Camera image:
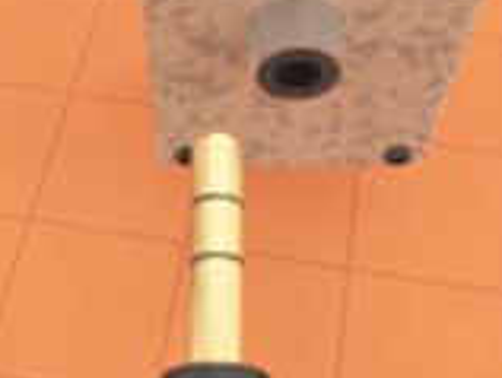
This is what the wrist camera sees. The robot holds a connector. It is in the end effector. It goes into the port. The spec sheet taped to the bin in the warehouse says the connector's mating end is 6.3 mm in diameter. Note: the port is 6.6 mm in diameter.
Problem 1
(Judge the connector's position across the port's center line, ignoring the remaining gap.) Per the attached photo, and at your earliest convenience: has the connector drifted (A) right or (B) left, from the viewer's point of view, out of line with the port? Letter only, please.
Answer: B

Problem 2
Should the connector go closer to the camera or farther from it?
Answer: Farther
